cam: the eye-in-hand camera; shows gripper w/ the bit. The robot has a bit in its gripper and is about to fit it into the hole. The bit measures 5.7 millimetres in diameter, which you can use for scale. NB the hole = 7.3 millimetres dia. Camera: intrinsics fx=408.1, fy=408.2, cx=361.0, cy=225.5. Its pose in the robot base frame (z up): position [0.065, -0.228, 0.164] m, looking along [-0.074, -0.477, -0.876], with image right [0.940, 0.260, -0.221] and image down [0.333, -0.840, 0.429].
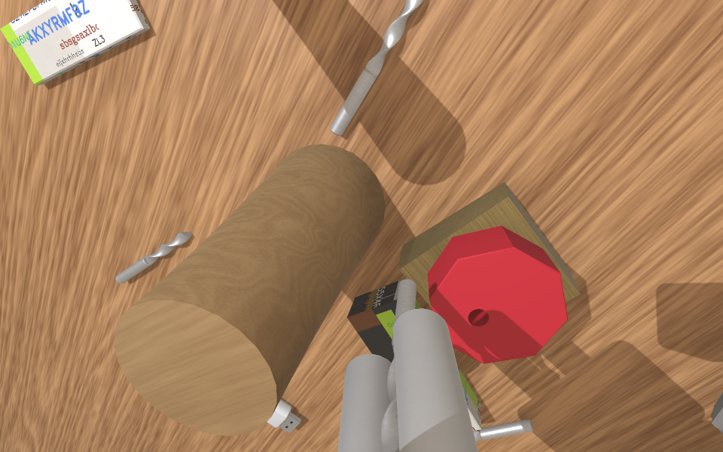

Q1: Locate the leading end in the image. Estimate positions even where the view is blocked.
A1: (407, 285)
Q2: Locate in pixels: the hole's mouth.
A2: (478, 317)
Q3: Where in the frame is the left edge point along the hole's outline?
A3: (468, 318)
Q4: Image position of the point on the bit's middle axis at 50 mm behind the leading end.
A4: (395, 416)
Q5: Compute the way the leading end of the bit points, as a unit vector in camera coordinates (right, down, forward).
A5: [0.15, -0.46, 0.88]
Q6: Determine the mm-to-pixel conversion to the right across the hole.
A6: 2.9
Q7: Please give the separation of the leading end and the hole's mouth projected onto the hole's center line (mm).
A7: 9.2 mm
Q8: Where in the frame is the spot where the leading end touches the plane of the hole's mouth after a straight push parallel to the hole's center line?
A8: (408, 272)
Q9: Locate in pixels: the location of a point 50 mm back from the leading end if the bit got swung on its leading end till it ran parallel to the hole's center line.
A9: (405, 398)
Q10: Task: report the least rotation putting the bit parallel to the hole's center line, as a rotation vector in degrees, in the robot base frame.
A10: [-7, 0, 0]
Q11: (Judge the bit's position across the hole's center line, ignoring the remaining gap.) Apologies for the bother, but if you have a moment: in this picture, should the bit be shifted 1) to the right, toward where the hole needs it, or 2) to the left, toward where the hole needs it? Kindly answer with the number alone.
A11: 1
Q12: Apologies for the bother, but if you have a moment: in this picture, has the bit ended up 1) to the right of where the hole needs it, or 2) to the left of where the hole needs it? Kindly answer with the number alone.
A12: 2
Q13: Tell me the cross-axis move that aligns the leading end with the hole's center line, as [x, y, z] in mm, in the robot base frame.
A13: [29.4, -8.8, -1.3]
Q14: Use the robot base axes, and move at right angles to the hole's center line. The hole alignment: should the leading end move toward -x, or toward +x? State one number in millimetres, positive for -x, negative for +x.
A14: -29.4
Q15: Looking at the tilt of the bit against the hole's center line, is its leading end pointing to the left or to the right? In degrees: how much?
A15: right, 3°
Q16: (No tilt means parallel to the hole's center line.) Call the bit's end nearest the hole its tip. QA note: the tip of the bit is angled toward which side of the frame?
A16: Right
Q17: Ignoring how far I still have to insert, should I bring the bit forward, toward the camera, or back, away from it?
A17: I should bring it back.
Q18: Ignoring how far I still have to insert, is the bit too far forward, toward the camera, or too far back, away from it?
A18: It's too far forward.
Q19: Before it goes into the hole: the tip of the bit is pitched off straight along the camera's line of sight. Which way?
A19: Toward the lens
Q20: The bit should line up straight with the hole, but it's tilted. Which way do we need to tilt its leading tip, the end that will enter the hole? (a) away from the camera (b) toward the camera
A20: a
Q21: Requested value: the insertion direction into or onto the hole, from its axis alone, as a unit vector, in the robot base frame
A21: [-0.08, -0.11, -0.99]
